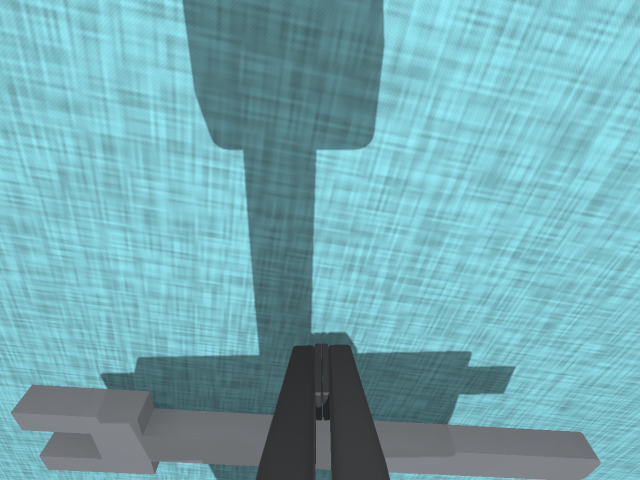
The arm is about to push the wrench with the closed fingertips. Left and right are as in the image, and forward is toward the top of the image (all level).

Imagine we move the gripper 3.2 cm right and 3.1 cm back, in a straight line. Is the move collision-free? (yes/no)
yes
